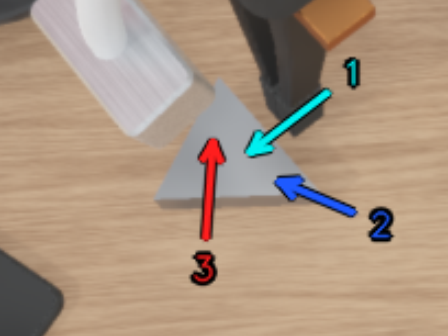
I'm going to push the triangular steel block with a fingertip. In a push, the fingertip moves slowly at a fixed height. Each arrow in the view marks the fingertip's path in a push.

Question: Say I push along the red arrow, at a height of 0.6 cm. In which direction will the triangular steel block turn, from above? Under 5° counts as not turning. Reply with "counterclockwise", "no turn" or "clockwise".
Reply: clockwise
